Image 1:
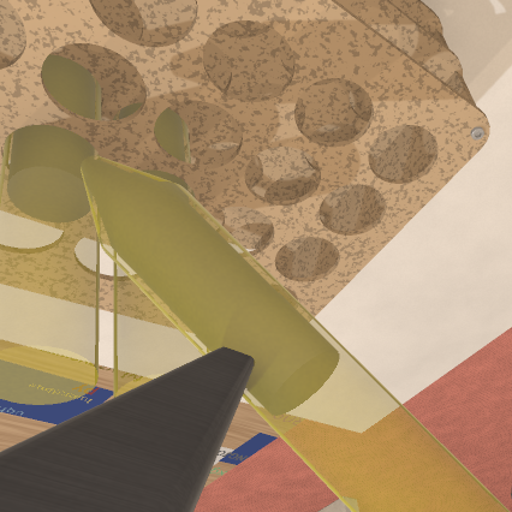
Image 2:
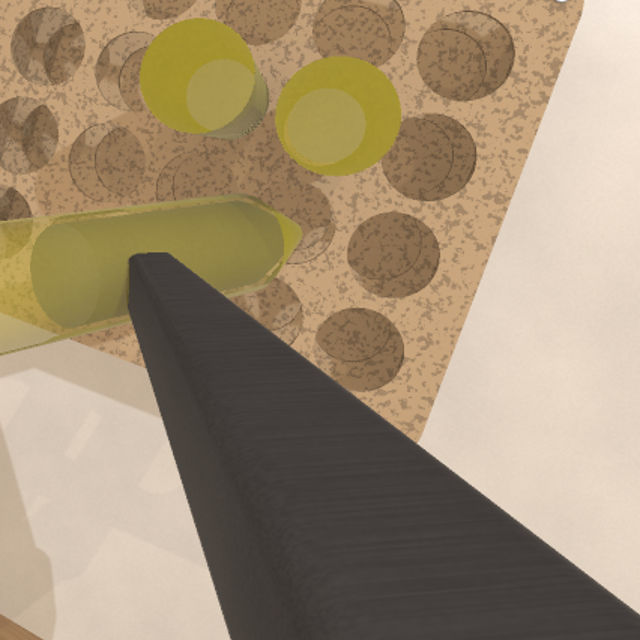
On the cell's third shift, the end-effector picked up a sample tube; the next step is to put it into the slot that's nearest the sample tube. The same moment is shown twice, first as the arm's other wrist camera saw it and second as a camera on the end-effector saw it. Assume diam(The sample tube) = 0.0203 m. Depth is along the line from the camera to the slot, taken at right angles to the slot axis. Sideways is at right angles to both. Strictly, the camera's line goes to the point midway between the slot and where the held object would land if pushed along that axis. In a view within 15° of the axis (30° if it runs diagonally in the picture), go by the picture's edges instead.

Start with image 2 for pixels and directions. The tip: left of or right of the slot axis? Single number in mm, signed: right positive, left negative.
+0.3

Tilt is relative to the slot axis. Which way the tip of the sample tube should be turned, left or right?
It should be turned to the left.

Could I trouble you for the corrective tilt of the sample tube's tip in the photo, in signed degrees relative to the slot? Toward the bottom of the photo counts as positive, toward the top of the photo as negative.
+2°

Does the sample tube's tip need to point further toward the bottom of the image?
Yes
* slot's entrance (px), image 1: [95, 86]
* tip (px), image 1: [92, 165]
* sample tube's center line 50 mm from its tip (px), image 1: [249, 325]
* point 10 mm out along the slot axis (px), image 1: [94, 113]
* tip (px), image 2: [292, 233]
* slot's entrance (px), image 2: [291, 222]
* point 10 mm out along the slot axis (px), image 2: [291, 226]
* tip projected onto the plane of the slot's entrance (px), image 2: [292, 222]
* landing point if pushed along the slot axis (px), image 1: [94, 86]
